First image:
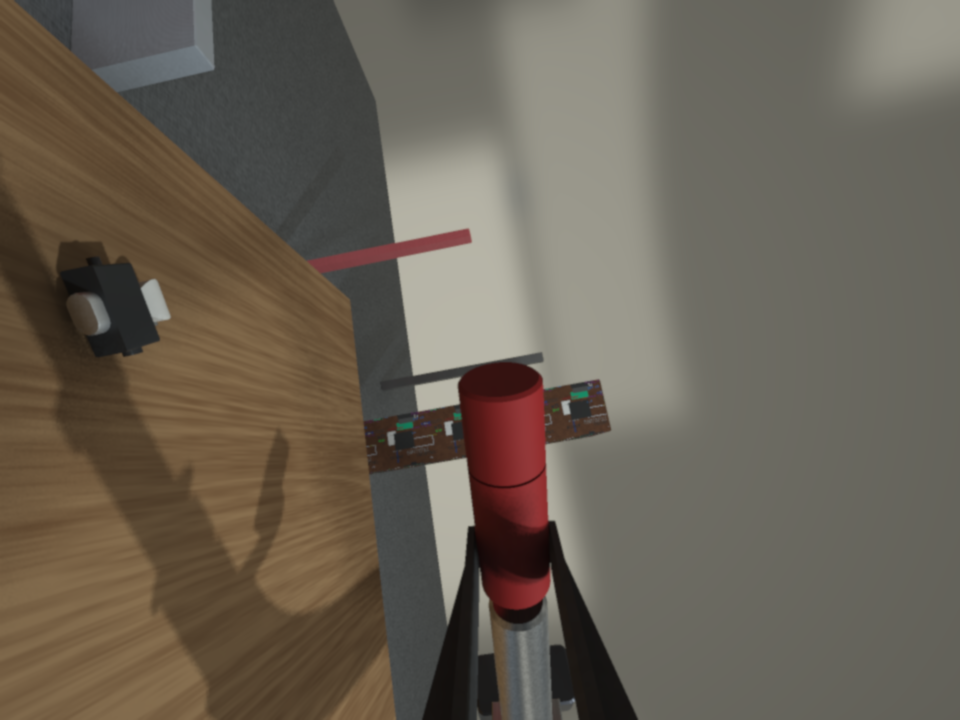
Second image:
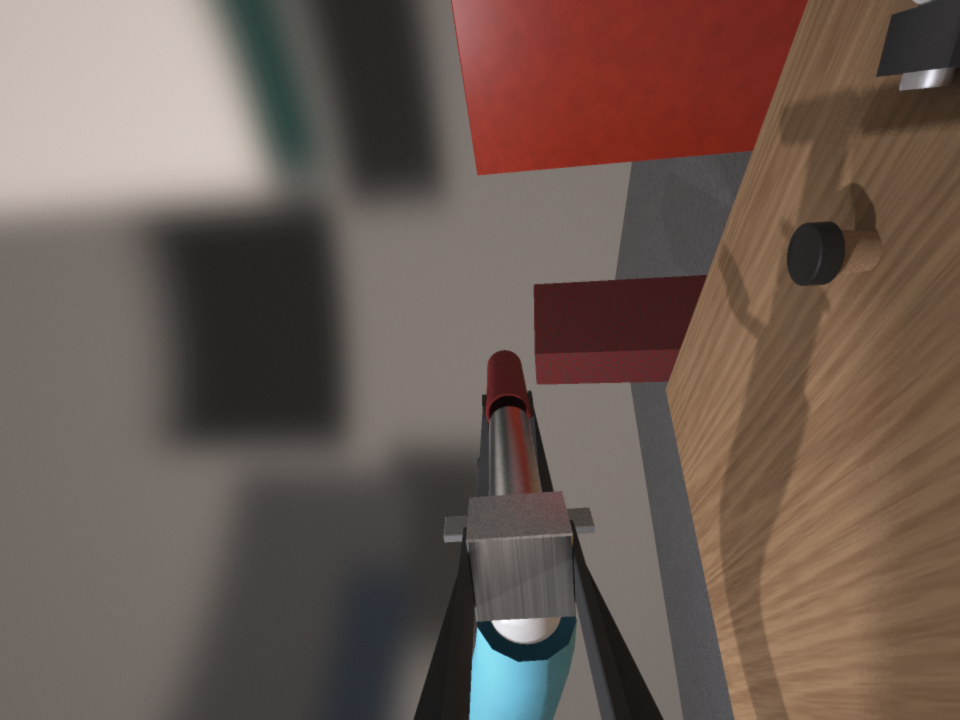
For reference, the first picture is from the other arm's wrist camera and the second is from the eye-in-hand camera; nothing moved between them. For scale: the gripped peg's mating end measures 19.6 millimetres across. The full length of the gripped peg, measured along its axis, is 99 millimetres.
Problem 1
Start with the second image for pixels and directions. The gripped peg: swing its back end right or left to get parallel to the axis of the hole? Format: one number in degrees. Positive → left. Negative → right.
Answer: 0

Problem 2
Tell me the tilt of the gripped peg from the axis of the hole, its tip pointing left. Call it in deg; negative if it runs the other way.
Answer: 0

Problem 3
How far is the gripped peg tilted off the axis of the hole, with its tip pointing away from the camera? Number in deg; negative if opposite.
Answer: 0

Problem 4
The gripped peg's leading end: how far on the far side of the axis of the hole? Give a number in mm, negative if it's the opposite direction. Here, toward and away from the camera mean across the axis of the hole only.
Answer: 1.5

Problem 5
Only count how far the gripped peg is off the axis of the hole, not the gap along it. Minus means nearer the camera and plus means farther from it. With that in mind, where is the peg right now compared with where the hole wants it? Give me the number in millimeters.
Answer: +1.5 mm

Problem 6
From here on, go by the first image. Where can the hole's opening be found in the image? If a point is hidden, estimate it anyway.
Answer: (515, 579)

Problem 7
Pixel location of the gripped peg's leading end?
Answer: (517, 600)

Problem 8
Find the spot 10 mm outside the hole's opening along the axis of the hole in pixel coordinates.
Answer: (517, 600)

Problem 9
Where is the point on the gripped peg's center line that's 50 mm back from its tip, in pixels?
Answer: (525, 694)

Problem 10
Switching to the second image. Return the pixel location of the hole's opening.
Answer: (508, 413)

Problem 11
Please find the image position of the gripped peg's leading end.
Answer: (509, 423)

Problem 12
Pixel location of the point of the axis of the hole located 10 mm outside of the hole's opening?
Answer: (509, 422)

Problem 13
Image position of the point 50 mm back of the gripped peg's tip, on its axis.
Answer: (514, 481)

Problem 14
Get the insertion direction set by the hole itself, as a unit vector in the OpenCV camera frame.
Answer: [0.02, -0.31, 0.95]

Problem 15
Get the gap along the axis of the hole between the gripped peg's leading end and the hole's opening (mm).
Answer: 8.2 mm

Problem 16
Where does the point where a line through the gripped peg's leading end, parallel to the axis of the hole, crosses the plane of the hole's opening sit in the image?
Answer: (508, 416)

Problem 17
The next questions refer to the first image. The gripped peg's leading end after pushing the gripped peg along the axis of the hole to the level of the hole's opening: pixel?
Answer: (516, 582)

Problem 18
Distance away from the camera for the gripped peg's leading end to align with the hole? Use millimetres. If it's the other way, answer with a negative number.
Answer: 1.5

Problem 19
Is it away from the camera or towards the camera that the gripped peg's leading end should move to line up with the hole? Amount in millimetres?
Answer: Away, 1.5 mm

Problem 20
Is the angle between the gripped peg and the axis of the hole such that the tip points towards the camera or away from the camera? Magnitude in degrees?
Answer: 0 deg
